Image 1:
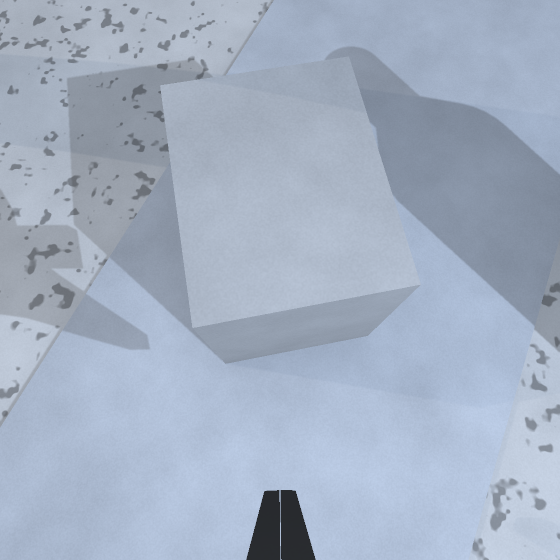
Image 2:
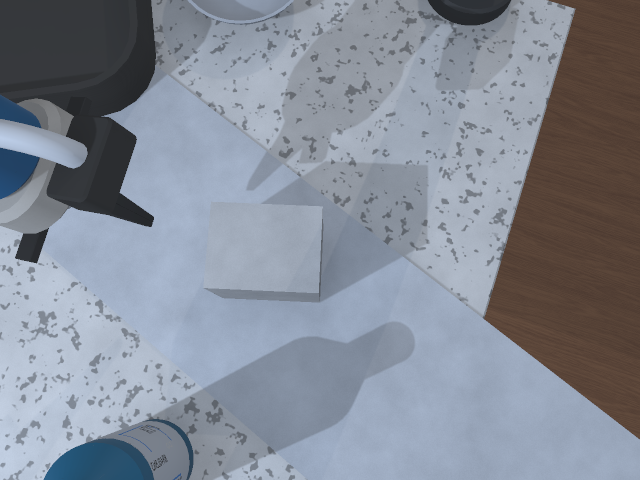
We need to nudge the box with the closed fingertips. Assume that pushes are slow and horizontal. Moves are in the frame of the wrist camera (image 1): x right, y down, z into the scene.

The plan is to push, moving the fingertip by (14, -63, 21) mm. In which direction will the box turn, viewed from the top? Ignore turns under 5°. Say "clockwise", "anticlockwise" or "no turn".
anticlockwise

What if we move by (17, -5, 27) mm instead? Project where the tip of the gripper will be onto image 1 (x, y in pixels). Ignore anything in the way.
(330, 441)

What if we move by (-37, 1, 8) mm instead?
(153, 486)

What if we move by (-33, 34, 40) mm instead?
(189, 534)

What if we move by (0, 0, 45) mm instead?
(280, 437)

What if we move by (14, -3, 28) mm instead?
(321, 447)
